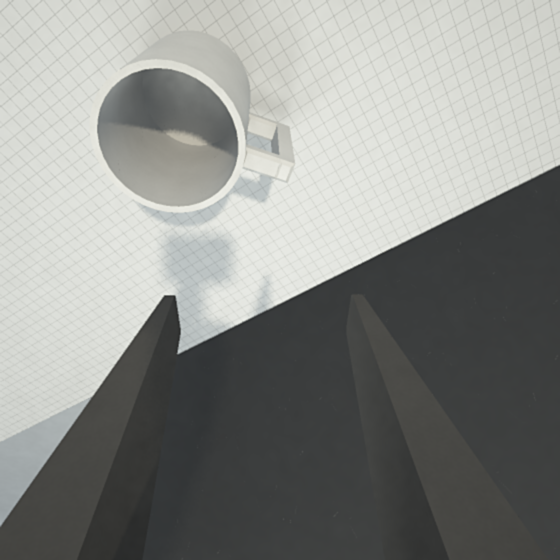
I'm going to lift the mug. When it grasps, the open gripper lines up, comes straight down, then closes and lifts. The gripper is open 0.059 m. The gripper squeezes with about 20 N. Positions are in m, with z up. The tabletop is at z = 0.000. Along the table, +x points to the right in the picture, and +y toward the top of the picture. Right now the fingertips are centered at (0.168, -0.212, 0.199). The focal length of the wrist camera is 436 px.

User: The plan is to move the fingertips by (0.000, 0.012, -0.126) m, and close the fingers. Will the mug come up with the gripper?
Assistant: Yes
